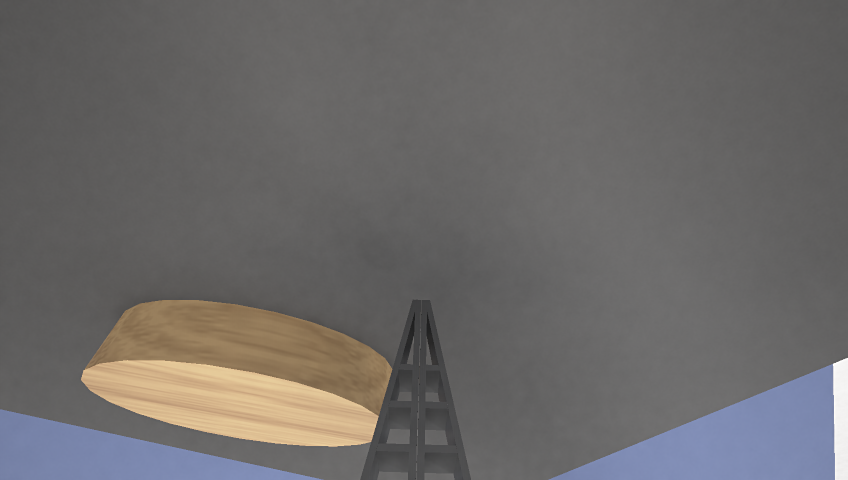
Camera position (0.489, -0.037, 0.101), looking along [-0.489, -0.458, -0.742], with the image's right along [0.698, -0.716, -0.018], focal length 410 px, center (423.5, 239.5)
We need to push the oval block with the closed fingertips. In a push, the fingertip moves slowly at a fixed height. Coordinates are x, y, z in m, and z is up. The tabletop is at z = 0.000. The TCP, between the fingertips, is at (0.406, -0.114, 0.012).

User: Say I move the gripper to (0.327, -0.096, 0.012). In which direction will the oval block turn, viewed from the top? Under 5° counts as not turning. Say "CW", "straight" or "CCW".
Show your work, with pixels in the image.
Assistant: The push goes from (421, 311) to (259, 373).
In the image, it goes mostly left.
The center of mass is at (256, 378).
The push's line passes through the center of mass.
Pushing left, through the center of mass, slides it with almost no turn.
Answer: straight

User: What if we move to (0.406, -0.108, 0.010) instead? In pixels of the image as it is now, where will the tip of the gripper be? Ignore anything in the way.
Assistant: (408, 297)

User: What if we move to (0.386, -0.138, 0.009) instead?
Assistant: (429, 353)
